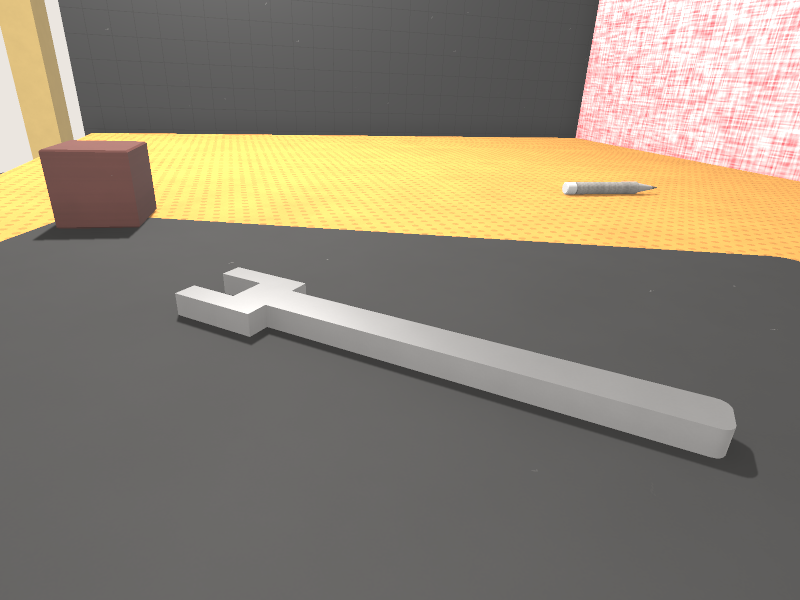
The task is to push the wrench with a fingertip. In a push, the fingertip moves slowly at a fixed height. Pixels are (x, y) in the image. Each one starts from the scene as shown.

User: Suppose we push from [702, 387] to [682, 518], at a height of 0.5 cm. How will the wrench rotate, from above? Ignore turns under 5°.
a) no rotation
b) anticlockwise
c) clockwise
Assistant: c

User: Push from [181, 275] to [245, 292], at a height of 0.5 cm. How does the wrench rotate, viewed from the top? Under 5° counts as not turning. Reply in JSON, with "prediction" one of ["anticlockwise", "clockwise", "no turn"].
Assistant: {"prediction": "no turn"}
